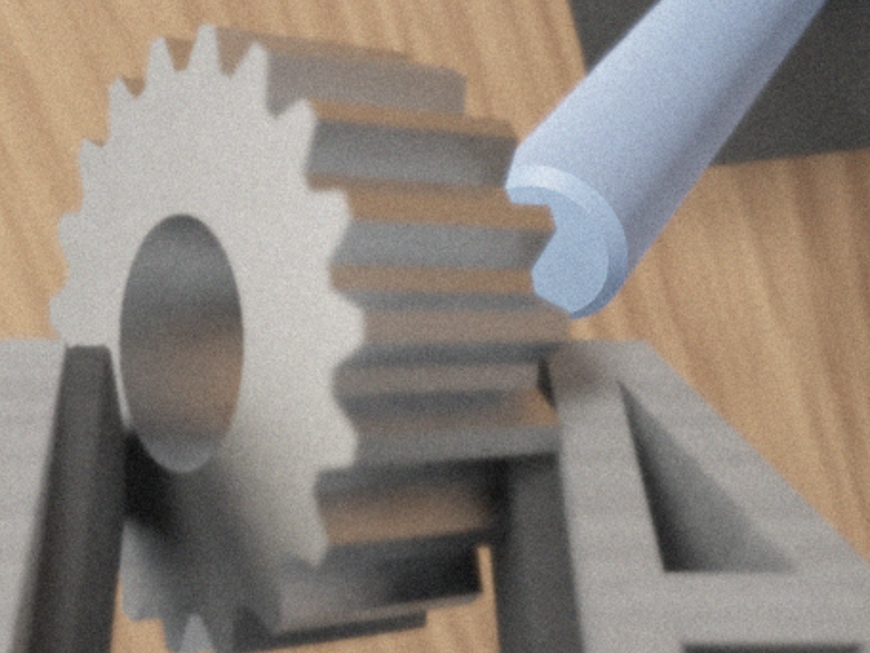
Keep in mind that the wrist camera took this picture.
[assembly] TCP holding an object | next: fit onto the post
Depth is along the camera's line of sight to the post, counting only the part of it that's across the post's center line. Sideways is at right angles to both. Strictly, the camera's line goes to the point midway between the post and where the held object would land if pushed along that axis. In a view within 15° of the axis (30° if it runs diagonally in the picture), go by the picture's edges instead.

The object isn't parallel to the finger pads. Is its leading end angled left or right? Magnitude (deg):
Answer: Right, 56°
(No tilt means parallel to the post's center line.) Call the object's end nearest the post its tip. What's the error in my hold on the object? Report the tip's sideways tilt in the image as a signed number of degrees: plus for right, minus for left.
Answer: 36°
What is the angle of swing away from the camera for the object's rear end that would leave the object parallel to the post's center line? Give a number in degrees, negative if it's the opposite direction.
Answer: 1
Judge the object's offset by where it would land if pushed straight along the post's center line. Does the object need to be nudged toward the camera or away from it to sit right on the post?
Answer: Away from it
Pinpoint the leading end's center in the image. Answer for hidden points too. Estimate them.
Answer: (366, 341)
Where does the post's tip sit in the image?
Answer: (538, 251)
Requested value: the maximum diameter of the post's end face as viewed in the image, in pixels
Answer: 145 px
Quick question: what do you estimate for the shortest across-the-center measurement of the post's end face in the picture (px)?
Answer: 119 px
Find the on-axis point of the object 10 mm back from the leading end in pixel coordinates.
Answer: (190, 342)
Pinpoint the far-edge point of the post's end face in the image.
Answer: (499, 294)
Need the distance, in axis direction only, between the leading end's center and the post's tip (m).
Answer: 0.0191 m
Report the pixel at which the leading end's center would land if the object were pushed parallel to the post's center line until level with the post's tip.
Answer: (513, 183)
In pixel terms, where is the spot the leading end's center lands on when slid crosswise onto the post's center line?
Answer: (398, 419)
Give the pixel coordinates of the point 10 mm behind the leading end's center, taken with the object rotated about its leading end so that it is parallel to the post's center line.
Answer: (263, 451)
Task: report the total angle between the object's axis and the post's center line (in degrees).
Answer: 36°
